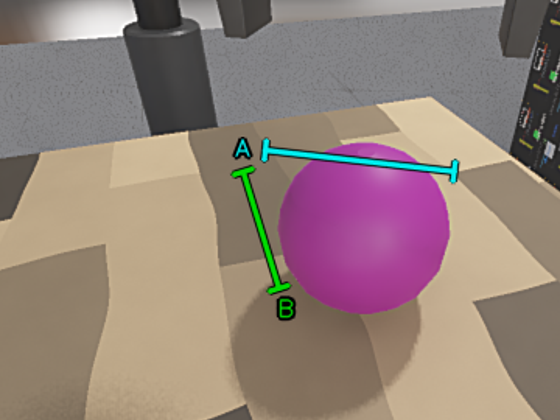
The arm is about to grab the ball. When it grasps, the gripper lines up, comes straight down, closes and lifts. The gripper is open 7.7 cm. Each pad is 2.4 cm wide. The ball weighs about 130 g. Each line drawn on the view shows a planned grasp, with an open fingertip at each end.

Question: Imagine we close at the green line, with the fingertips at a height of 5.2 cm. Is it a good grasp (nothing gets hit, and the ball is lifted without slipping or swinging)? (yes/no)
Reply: no
